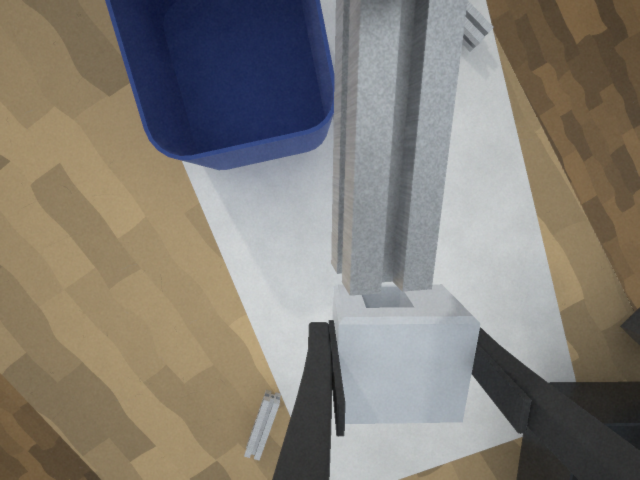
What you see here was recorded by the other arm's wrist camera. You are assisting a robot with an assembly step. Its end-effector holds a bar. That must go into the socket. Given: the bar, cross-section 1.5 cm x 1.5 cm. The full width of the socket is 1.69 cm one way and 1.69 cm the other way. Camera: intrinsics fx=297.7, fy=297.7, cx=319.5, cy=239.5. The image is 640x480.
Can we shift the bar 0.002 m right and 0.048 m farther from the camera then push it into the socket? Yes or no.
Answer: No. Twist the bar 9° clockwise, as seen from its rear end. Then make that move, and push it straight in.

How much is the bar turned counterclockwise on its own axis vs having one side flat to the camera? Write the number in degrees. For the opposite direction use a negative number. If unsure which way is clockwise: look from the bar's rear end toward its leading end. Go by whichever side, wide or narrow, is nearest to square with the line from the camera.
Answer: 22

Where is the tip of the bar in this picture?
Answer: (376, 275)

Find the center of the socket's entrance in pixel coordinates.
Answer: (384, 296)

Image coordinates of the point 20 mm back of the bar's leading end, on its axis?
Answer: (383, 171)

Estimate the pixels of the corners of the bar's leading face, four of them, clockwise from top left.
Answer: (331, 263), (396, 260), (431, 289), (349, 295)

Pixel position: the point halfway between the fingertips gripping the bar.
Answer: (388, 17)

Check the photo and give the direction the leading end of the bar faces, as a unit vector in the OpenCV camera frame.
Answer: [-0.01, 0.96, 0.28]

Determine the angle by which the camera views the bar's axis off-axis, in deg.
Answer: 67

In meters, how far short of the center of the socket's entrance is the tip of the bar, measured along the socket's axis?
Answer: 0.028 m

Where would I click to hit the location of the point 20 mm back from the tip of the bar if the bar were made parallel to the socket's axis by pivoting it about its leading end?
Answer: (383, 171)

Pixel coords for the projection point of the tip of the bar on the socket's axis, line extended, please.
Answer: (390, 222)
